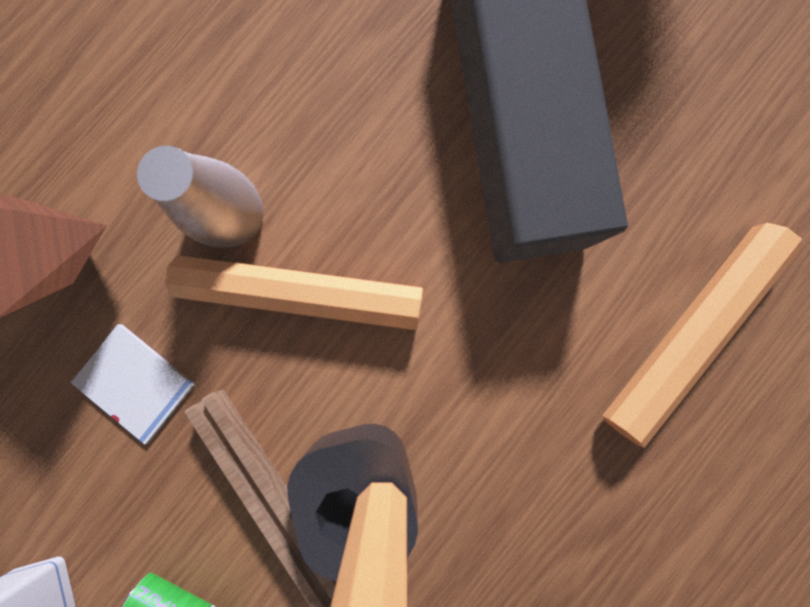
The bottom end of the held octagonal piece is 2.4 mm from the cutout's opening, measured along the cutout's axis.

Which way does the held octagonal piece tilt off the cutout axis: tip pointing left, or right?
left
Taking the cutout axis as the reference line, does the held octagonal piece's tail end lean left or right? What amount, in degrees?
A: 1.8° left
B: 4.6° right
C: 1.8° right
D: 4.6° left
C
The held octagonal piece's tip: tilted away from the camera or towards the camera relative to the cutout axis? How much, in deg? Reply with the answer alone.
2.6° towards
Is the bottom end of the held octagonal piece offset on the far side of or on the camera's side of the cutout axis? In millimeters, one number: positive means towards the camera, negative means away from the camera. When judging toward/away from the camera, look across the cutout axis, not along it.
6.4
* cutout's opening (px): (343, 516)
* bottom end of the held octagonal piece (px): (381, 506)
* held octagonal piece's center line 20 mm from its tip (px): (377, 547)
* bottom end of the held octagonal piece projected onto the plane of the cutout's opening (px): (382, 503)
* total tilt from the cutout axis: 3.2°
